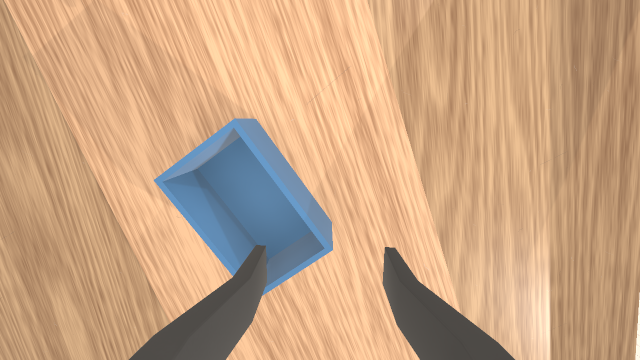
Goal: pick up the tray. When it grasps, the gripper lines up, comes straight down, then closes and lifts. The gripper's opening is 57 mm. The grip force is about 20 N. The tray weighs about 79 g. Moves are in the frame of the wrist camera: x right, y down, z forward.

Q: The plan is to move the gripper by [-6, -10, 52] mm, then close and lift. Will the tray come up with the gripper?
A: Yes

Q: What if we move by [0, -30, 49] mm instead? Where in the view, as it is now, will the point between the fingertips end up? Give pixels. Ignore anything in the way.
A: [323, 197]

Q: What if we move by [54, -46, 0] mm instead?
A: [435, 171]
